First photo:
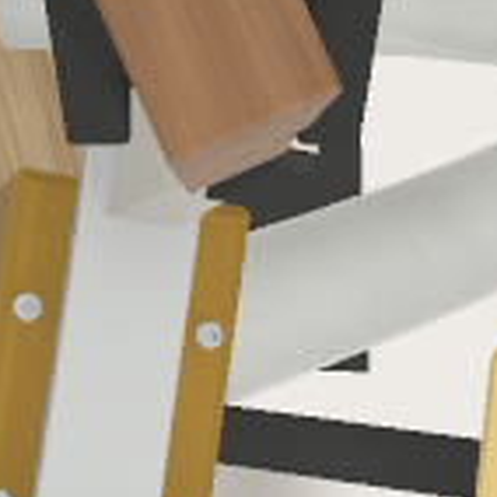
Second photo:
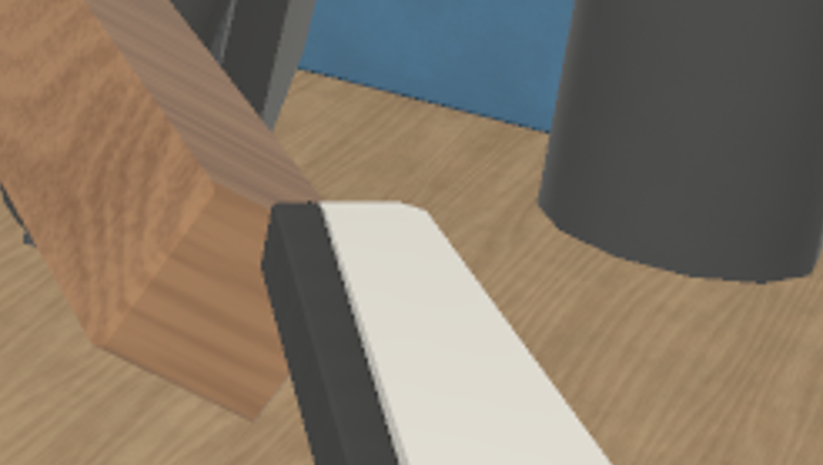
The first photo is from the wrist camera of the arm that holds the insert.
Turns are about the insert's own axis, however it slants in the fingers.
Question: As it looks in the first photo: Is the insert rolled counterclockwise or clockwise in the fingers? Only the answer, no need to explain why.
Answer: counterclockwise
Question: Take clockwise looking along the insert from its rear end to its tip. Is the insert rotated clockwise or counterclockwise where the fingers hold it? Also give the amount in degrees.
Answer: 24 degrees counterclockwise
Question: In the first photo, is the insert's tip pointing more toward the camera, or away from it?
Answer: away
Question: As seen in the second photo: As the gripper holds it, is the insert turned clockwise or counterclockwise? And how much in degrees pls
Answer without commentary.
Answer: 24 degrees clockwise
